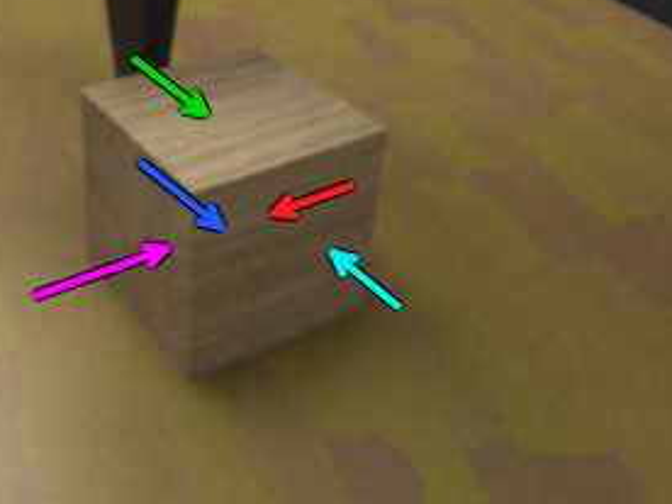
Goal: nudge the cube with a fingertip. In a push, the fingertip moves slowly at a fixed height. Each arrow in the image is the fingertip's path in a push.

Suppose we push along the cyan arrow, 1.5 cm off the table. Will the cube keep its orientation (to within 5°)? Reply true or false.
false

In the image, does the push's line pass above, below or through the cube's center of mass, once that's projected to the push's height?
Above it

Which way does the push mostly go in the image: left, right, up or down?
left

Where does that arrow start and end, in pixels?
From (397, 306) to (333, 253)
